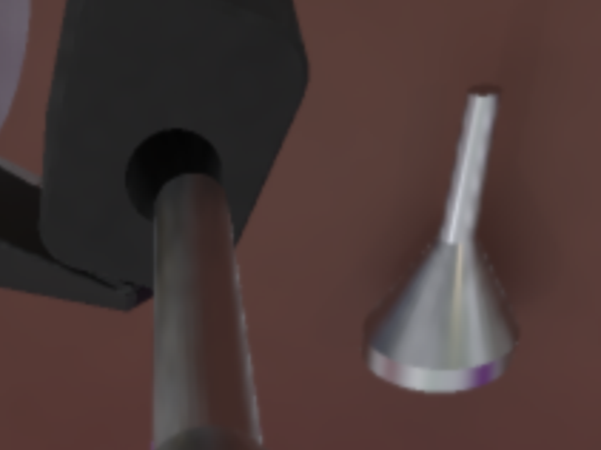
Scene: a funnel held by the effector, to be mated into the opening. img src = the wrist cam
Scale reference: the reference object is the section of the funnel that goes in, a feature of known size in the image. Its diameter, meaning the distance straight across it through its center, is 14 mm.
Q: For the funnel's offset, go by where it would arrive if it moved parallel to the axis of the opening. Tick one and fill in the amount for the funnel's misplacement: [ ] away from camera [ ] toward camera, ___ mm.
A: Toward camera, 5.1 mm

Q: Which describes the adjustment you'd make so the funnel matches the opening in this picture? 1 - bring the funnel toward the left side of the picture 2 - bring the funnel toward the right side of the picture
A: 1

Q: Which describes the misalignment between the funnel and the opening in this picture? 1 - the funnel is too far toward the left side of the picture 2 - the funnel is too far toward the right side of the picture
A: 2

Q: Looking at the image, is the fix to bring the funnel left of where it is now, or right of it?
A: The fix is to bring it left.

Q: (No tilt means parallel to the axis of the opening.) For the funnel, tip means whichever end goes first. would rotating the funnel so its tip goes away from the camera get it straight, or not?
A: yes

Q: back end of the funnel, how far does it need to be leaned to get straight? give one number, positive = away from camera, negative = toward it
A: -3°
